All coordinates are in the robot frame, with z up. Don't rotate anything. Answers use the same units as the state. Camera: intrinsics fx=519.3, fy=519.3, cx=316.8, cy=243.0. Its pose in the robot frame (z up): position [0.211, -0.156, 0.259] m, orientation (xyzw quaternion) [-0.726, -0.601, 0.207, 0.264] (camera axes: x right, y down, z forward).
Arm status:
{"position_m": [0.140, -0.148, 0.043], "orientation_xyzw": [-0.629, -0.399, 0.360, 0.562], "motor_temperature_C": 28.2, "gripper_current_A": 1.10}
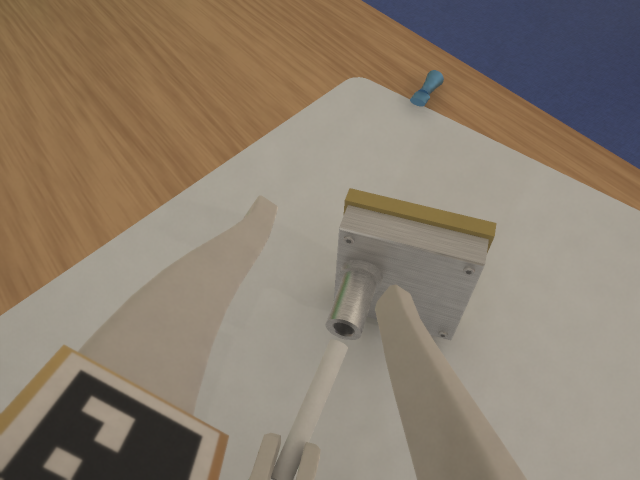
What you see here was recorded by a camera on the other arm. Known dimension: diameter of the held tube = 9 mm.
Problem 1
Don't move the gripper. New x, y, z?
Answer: [0.140, -0.148, 0.043]
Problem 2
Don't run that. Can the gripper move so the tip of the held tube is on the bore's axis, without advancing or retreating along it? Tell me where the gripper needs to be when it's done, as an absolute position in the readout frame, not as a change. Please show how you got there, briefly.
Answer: Now at [0.140, -0.148, 0.043]
Move by [0.000, 0.000, 0.003]
x: 0.140 + 0.000 = 0.140
y: -0.148 + 0.000 = -0.148
z: 0.043 + 0.003 = 0.046
=> [0.140, -0.148, 0.046]
